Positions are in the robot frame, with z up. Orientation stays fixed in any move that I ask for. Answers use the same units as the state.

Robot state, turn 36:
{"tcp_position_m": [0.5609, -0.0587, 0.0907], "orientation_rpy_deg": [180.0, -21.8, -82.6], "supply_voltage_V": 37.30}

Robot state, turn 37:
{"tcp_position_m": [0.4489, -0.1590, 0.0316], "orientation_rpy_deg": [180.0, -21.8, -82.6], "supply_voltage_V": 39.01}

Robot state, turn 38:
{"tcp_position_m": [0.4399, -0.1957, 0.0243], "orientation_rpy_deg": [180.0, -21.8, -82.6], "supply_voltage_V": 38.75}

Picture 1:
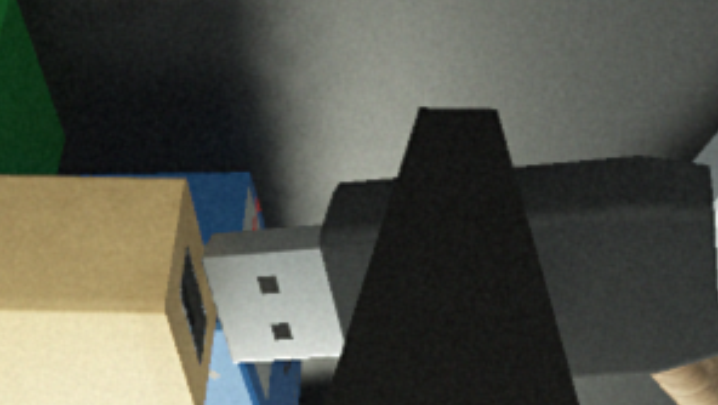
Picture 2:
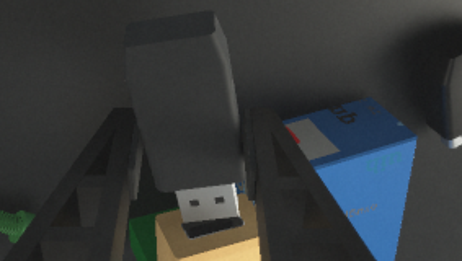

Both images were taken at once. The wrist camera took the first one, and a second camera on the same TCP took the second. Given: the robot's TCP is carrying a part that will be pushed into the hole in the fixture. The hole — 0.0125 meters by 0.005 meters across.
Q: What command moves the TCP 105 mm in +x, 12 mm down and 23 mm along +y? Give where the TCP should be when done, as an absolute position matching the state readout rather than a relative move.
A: [0.5449, -0.1727, 0.0123]
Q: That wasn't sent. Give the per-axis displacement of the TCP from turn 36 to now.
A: [-0.1210, -0.1370, -0.0664]
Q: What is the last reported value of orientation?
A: [180.0, -21.8, -82.6]
